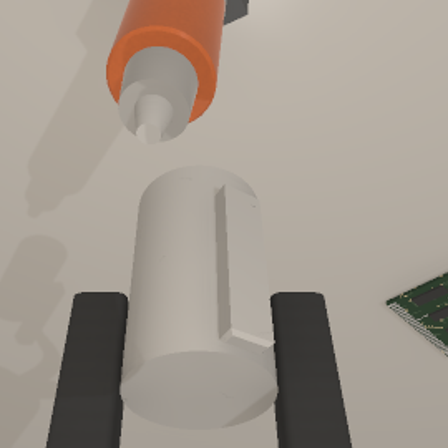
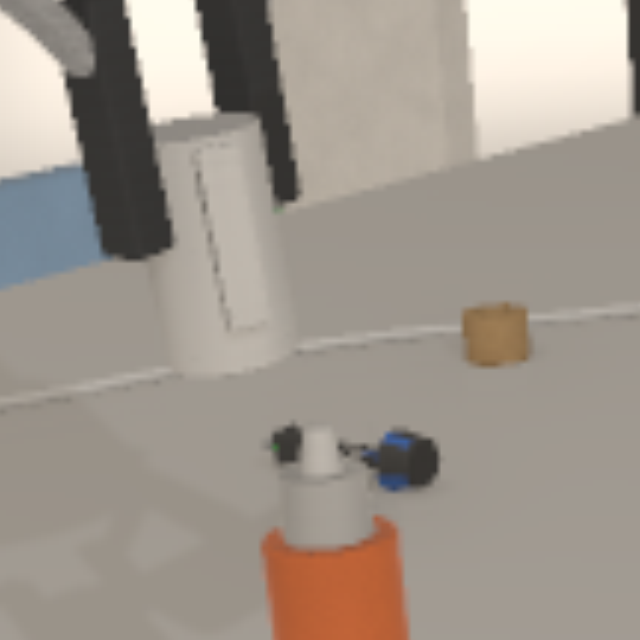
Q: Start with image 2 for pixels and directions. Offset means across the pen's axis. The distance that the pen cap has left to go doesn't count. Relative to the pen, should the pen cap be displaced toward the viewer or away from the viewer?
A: Away from the viewer
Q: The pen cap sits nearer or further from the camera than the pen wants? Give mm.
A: Nearer, 2.9 mm.
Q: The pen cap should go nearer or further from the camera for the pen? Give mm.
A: Further, 2.9 mm.
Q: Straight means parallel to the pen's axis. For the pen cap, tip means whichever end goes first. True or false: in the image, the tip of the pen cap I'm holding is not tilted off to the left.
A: True
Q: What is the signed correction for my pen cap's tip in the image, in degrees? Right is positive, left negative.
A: -3°
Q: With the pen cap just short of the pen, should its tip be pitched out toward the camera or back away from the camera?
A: Out toward the camera
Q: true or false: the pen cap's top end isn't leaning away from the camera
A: true
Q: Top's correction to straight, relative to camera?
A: 3° away from the camera.
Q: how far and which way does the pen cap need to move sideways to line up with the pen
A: 10.3 mm right
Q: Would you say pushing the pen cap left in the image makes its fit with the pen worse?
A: Yes
